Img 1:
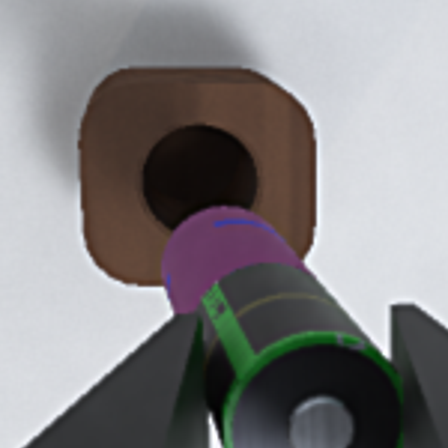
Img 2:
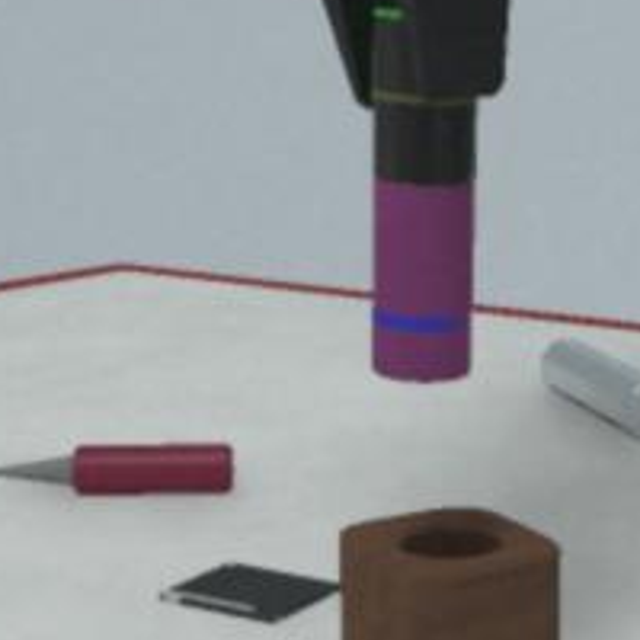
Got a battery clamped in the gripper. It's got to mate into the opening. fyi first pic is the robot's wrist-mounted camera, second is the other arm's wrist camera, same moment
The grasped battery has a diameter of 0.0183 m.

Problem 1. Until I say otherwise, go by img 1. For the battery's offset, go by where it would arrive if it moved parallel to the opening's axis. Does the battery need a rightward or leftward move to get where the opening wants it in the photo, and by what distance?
Leftward, 1 mm

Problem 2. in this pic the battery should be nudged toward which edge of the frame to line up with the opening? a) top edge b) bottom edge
a

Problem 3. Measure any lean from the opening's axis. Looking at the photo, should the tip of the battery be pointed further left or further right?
It should be pointed further right.
